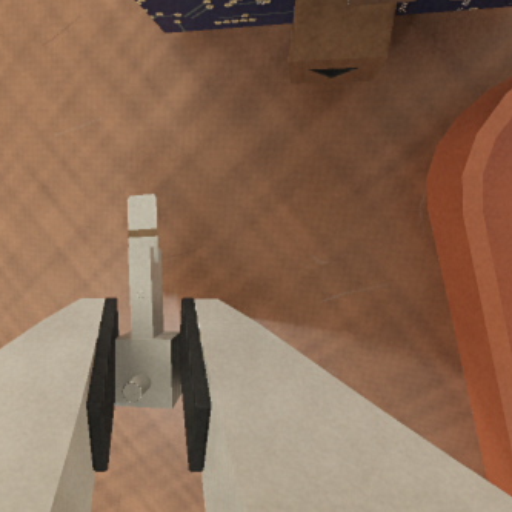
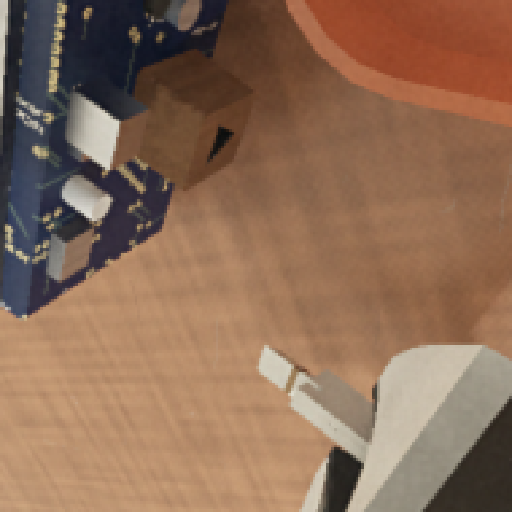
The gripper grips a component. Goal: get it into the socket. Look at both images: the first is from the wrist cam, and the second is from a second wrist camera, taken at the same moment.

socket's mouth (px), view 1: [332, 72]
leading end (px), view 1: [143, 196]
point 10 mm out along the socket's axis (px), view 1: [322, 137]
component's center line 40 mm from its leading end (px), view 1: [150, 392]
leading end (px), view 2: [266, 354]
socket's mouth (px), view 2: [220, 141]
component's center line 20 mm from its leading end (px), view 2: [349, 418]
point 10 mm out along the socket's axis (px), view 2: [273, 179]
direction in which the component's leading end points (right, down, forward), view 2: [-0.77, -0.59, 0.25]
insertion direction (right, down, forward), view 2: [-0.81, -0.58, 0.01]
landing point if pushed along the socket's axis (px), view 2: [172, 286]
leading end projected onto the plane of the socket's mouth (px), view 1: [148, 79]
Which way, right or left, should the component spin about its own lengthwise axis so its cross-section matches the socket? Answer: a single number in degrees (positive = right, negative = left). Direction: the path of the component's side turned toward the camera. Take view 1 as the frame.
-6
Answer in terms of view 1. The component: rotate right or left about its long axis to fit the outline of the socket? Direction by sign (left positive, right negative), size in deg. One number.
6
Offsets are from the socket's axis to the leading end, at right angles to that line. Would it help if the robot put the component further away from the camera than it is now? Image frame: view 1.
No
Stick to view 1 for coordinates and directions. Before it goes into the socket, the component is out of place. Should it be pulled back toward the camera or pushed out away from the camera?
Pulled back
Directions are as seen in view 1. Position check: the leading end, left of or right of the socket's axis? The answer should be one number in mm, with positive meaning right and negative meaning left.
-31.4
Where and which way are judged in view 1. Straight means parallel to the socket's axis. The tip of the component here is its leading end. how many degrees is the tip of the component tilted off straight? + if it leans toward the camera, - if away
-12°
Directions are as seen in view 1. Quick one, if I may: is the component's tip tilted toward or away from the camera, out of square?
Away
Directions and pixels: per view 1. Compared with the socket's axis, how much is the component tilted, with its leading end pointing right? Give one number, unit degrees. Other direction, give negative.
-7
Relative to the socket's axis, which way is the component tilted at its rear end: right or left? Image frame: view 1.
right
